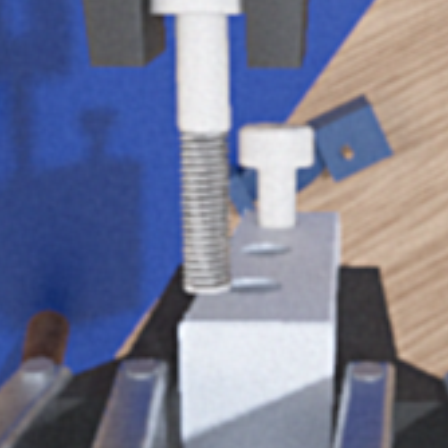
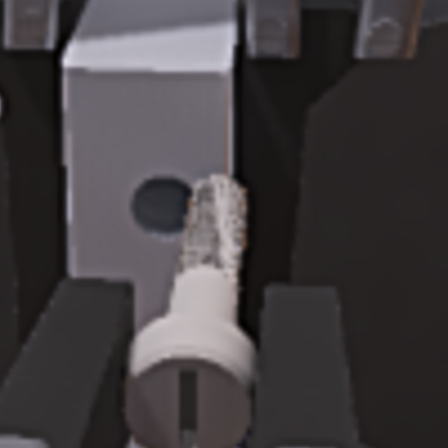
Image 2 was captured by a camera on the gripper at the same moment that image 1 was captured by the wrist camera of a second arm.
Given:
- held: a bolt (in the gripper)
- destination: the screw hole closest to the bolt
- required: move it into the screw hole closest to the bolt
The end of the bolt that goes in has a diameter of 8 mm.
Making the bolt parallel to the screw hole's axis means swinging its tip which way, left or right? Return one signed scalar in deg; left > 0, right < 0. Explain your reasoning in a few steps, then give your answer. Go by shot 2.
Tip at [218, 202]
50 mm back along its center line: [188, 405]
If it were straight, that would be at [185, 405]
The difference has a component of 2.6 px right
At about 9.35 px/mm, that's 2.6 / 9.35 = 0.3 mm
Its rear end leans asin(0.3 / 50) = 0° that way
=> 0
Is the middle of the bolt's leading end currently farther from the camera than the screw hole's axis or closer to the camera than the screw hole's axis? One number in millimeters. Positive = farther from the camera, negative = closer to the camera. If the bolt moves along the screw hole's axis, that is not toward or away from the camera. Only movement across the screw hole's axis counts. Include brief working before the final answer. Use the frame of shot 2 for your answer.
Shot 2: tip at [218, 202], screw hole at [165, 207]
Shot 1: tip at [208, 286], screw hole at [253, 286]
Let g be the gap along the axis, d the offset away from shot 2's camera, and s the offset to the right in shot 2
s ≈ 6.9 mm
In shot 2 it looks -2.3 mm out along the axis: 0.45 g + 0.89 d - 0.03 s = -2.3
In shot 1 it looks 0.0 mm out along the axis: 0.97 g + 0.25 d + 0.07 s = 0.0
Solving: g = 0.1 mm, d = -2.4 mm
=> -2.4
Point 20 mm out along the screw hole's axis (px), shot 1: [252, 164]
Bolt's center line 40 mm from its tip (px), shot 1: [201, 34]
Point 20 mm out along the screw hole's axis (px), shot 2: [149, 278]
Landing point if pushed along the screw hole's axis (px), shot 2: [218, 201]
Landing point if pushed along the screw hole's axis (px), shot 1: [208, 287]
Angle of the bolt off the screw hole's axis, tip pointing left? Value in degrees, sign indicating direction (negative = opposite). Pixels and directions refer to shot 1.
0
